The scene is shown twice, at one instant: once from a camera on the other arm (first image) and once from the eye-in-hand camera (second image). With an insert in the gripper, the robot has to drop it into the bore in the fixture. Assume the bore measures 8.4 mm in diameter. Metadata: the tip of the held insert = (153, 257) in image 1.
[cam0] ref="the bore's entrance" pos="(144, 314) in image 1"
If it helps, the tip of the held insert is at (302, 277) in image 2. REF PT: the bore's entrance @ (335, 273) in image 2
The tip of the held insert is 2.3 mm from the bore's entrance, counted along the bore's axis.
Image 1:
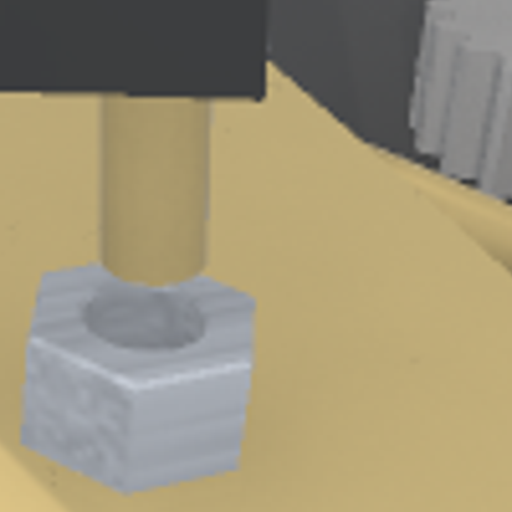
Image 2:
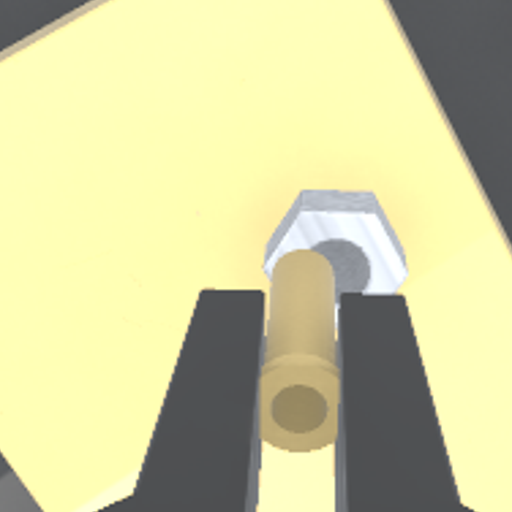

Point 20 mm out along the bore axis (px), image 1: (170, 53)
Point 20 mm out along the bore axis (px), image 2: (337, 343)
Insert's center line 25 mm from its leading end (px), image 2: (299, 388)
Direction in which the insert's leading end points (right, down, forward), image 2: [0.03, -0.44, 0.90]
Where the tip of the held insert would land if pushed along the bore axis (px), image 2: (303, 270)
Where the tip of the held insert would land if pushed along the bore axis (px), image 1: (150, 285)

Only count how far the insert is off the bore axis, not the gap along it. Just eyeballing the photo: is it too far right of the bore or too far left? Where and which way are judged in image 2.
It's too far left.

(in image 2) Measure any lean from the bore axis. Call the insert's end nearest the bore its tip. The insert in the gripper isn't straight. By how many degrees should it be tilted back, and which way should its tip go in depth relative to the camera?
4°, tip away from the camera

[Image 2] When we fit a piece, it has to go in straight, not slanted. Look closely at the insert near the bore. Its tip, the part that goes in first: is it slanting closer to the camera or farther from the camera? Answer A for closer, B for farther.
A
